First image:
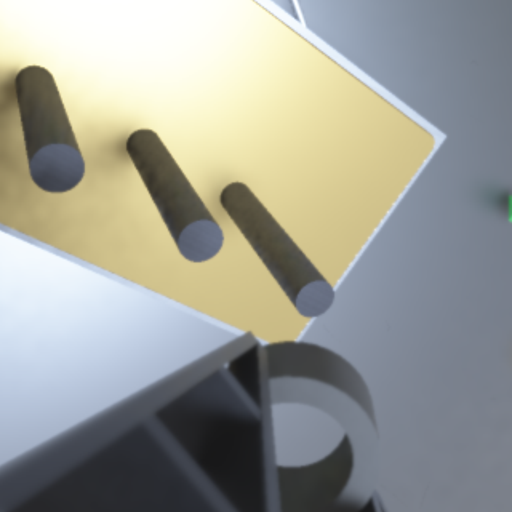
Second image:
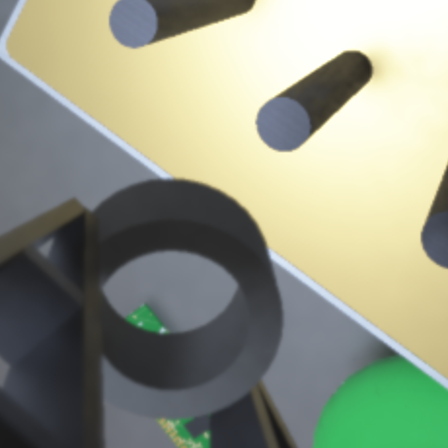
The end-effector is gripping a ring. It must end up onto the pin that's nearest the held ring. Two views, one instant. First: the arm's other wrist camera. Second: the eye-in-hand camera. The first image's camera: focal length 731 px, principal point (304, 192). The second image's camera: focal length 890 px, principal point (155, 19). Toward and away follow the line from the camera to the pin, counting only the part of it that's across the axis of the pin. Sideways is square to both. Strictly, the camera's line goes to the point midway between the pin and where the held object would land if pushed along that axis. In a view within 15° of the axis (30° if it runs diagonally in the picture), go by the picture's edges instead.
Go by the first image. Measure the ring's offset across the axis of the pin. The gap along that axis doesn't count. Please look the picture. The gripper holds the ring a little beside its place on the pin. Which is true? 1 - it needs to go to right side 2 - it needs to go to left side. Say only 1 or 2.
1
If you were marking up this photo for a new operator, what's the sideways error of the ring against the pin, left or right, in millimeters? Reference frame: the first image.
Left, 1.5 mm
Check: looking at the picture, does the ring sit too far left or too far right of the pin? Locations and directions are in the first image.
Too far left
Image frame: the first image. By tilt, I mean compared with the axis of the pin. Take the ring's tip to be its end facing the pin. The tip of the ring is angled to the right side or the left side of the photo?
It is angled to the right side.
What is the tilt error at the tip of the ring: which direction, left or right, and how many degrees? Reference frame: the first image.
Right, 16°
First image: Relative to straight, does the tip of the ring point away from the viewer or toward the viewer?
away
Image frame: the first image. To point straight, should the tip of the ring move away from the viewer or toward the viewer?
toward
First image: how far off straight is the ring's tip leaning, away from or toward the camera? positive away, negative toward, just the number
+19°
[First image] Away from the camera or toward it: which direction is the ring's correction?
Away from the camera.
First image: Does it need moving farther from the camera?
Yes.
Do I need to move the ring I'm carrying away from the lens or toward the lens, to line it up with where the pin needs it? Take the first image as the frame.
I need to move it away from the lens.
